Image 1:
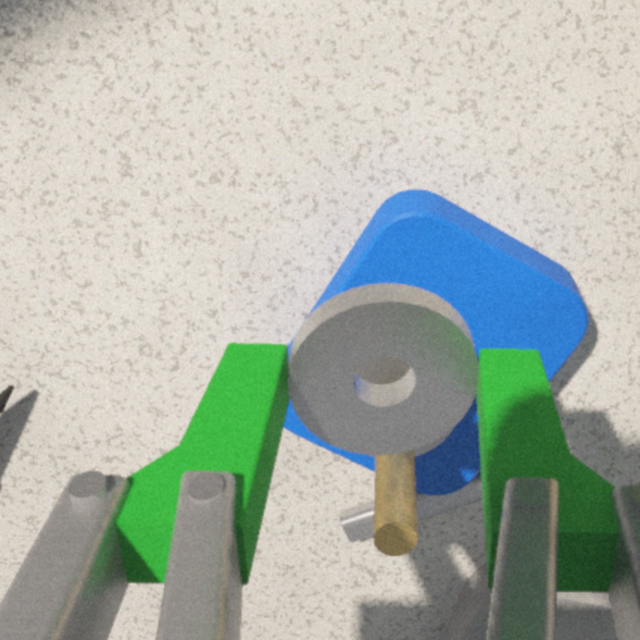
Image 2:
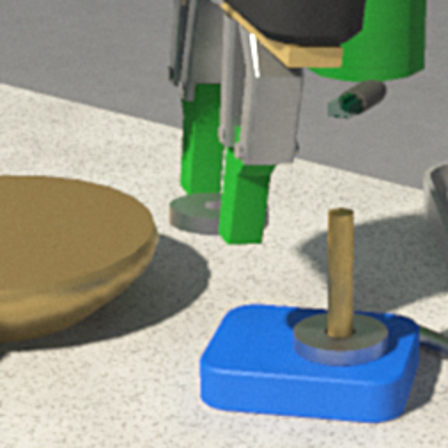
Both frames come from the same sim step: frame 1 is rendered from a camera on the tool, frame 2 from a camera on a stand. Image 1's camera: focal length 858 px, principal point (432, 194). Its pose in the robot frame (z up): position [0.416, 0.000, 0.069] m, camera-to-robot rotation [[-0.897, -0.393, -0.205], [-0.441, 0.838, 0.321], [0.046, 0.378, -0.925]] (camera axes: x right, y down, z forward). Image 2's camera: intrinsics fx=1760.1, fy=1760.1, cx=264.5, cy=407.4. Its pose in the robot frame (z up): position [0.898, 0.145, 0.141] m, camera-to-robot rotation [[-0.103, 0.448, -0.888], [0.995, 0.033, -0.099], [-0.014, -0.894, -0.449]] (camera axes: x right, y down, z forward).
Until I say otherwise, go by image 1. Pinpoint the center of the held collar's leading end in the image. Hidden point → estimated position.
(382, 360)

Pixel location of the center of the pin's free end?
(395, 539)

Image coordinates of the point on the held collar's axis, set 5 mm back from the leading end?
(384, 379)

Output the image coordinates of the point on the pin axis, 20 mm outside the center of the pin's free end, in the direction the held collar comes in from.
(396, 627)

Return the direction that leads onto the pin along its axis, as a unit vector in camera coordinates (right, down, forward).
[-0.05, -0.38, 0.92]

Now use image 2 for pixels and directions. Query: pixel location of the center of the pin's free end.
(340, 212)

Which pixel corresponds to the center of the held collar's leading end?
(219, 222)

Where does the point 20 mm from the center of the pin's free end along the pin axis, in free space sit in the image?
(341, 152)

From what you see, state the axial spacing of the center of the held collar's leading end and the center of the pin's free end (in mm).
2.8

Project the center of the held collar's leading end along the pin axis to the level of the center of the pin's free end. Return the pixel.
(219, 231)

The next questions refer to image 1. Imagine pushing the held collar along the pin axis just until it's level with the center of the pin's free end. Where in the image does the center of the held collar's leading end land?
(382, 351)

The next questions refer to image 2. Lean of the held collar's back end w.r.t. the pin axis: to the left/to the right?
right

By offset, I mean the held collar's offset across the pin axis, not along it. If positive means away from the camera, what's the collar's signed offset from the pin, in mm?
-16.1 mm

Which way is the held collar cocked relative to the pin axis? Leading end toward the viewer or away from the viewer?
toward

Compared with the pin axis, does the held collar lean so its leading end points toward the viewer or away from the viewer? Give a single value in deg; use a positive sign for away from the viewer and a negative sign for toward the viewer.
-5

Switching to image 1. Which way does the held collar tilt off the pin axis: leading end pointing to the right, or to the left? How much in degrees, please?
4 degrees left

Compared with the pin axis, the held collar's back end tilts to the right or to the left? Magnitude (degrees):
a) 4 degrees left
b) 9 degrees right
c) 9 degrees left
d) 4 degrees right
d
